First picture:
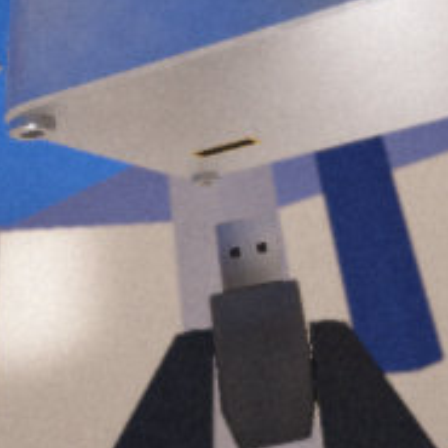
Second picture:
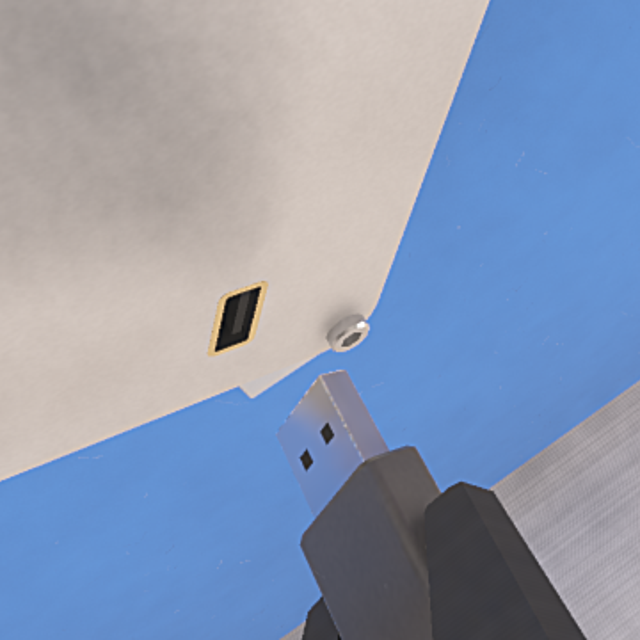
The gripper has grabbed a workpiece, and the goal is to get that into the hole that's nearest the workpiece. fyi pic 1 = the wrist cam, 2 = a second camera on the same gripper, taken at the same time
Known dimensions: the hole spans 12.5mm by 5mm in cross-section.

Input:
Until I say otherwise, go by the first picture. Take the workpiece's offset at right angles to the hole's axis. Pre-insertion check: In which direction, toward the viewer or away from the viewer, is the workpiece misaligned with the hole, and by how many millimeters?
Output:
Away from the viewer, 4 mm
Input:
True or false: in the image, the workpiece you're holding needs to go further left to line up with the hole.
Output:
True
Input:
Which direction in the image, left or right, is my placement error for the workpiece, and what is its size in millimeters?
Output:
Right, 2 mm
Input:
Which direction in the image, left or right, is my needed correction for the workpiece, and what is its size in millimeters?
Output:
Left, 2 mm
